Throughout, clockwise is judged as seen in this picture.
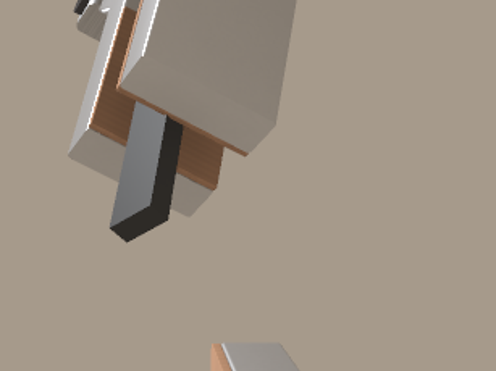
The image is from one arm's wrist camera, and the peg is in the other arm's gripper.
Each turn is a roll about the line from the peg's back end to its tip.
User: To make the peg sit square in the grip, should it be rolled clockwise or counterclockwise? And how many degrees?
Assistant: counterclockwise, 18°
